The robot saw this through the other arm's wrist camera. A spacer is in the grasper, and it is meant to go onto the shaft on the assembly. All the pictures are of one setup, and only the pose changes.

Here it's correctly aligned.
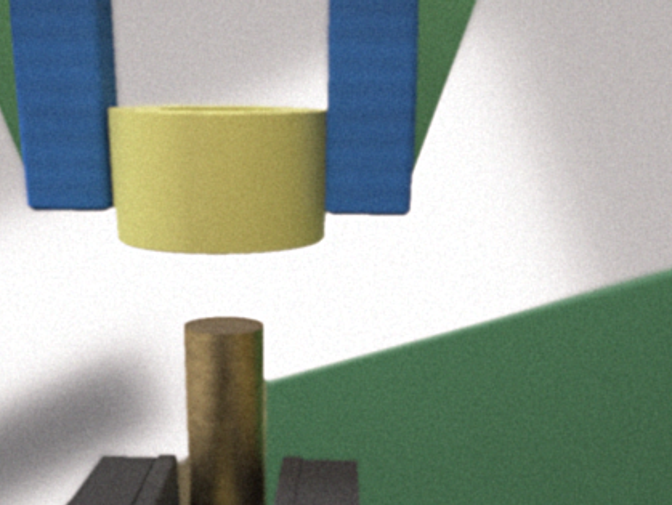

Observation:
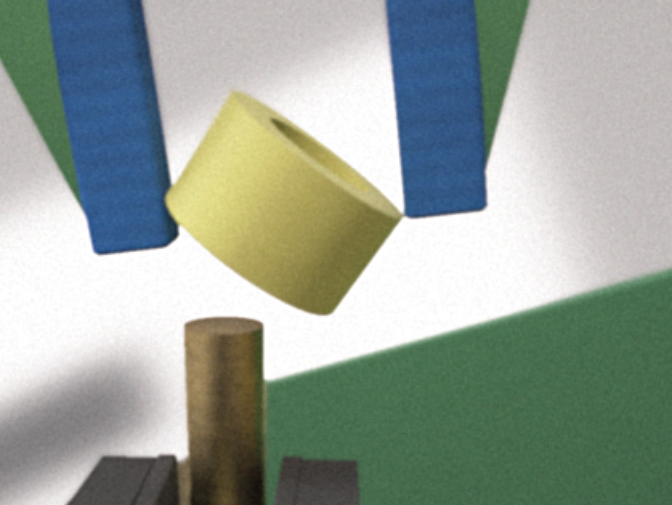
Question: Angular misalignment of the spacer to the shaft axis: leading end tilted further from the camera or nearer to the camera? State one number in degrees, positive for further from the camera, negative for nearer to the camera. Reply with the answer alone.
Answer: 7

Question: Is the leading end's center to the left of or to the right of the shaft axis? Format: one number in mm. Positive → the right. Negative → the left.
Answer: 3.1
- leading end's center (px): (251, 255)
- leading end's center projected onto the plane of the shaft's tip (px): (252, 318)
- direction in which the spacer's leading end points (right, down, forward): [-0.57, 0.73, 0.37]
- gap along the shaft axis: 6.8 mm

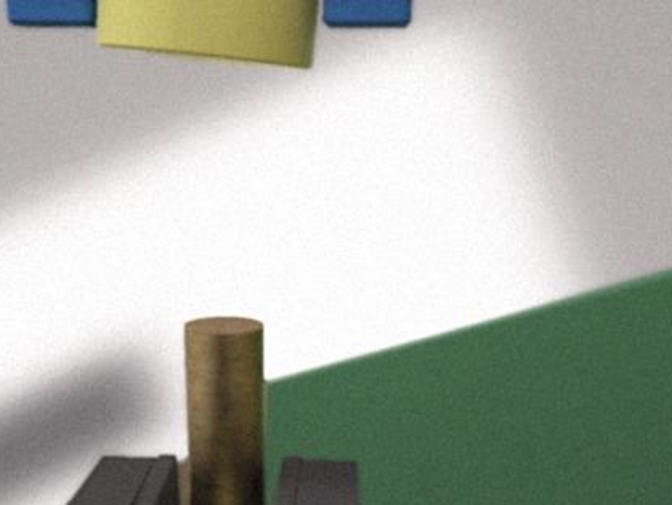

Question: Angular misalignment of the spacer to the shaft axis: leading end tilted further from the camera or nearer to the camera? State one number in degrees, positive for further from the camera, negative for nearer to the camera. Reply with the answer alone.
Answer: -1

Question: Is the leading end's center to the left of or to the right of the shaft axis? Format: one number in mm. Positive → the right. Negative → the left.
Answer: -1.2
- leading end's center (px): (206, 59)
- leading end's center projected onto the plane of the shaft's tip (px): (212, 316)
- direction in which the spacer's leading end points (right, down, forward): [-0.10, 0.93, 0.35]
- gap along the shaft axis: 26.3 mm

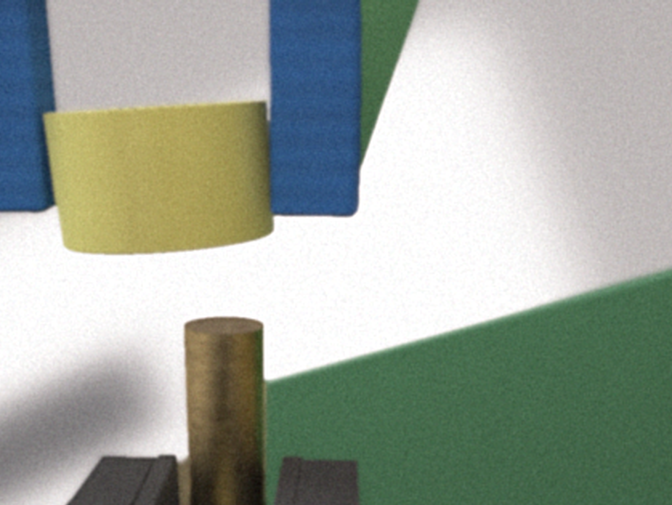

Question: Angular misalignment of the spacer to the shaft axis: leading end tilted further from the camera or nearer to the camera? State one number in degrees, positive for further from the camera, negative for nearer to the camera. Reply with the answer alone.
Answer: -1

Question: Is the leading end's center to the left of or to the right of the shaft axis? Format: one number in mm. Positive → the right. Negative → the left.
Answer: -5.3
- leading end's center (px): (170, 239)
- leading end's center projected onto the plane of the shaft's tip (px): (173, 328)
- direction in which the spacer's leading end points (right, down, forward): [0.06, 0.93, 0.36]
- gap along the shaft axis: 9.3 mm

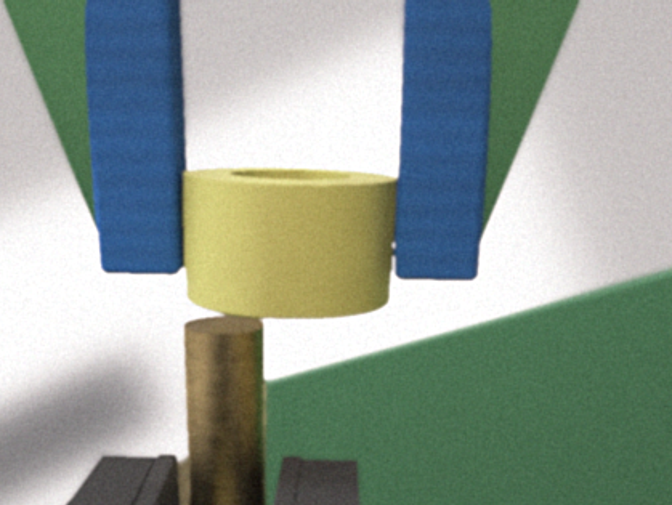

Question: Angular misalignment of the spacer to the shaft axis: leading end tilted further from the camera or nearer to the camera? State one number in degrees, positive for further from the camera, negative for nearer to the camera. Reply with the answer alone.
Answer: -1

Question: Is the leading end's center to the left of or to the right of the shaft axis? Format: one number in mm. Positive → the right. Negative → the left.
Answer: 6.9
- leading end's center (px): (288, 299)
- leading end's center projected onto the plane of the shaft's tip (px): (288, 325)
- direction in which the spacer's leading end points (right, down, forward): [-0.02, 0.93, 0.36]
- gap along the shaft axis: 2.8 mm

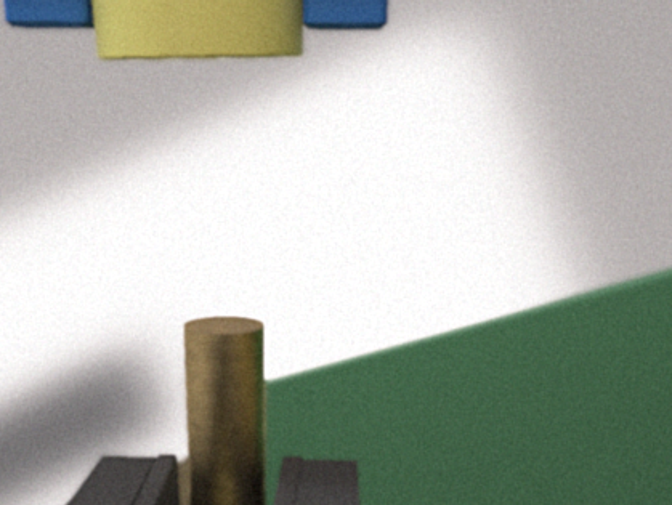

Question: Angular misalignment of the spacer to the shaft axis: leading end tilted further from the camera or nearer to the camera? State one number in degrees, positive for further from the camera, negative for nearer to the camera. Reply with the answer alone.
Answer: 0

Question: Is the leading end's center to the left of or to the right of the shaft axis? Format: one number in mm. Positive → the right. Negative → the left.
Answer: -1.7
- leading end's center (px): (201, 58)
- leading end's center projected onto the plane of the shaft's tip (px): (208, 306)
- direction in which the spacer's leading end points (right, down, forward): [0.02, 0.93, 0.38]
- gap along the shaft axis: 26.4 mm

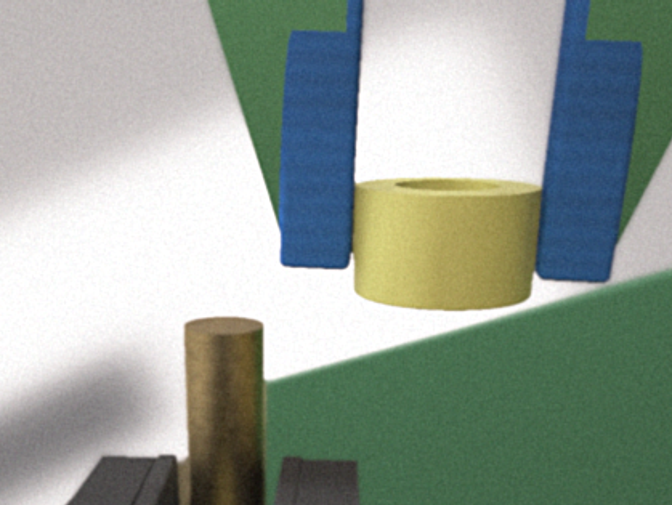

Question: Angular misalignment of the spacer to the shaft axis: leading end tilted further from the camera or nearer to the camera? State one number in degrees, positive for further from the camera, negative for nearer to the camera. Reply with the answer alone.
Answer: 0

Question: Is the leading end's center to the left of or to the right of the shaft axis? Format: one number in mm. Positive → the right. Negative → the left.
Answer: 24.7
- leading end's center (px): (441, 293)
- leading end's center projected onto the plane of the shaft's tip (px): (441, 294)
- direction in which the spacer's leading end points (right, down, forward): [0.00, 0.93, 0.37]
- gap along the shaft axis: 0.2 mm

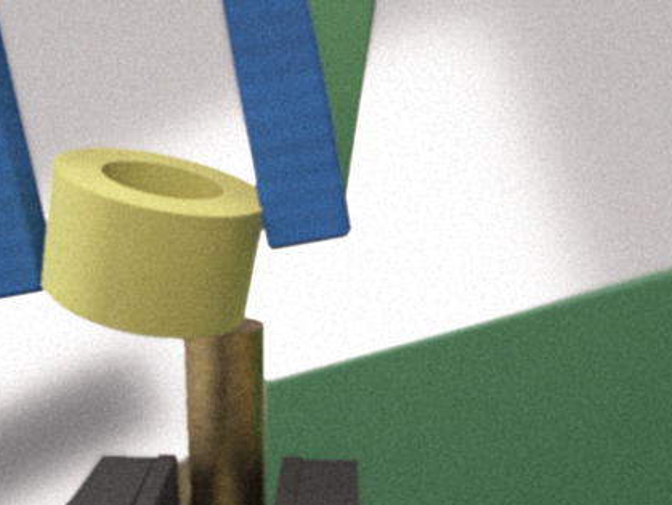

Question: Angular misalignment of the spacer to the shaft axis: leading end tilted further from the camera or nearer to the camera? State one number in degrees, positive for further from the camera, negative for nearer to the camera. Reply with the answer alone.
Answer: 9

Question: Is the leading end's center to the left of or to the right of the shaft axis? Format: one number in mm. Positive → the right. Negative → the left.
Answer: -8.2
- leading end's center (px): (145, 298)
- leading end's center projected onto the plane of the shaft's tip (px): (147, 322)
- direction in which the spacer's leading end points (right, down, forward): [-0.21, 0.85, 0.48]
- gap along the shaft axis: 2.7 mm
